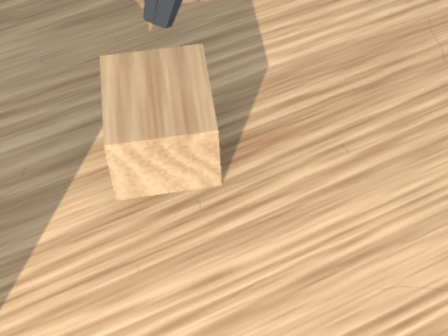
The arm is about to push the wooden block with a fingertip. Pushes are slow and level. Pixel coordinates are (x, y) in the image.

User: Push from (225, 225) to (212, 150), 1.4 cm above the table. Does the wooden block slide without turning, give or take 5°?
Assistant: No.

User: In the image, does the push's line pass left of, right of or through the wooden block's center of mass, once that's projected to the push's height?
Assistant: Right of it

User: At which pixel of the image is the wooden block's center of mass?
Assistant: (160, 120)

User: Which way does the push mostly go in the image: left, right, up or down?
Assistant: up
